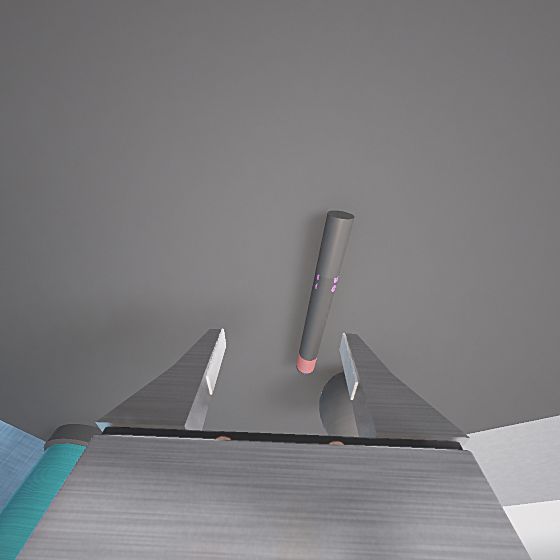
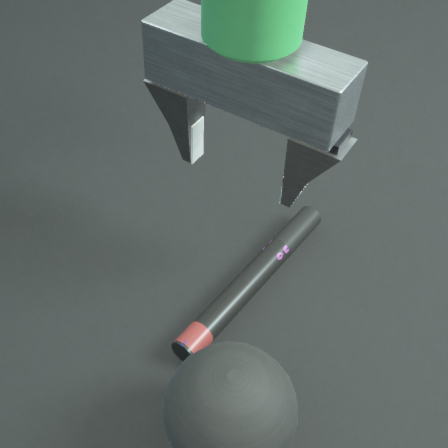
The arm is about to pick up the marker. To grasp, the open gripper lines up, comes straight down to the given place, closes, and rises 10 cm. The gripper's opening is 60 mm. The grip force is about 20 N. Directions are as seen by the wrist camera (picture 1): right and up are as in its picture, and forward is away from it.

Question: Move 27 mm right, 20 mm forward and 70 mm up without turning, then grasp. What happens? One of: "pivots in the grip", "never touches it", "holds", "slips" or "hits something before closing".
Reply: holds

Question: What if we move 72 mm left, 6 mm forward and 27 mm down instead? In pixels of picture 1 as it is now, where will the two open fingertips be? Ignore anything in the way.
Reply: (95, 385) and (204, 389)

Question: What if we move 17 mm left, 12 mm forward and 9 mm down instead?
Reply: (199, 348) and (304, 352)
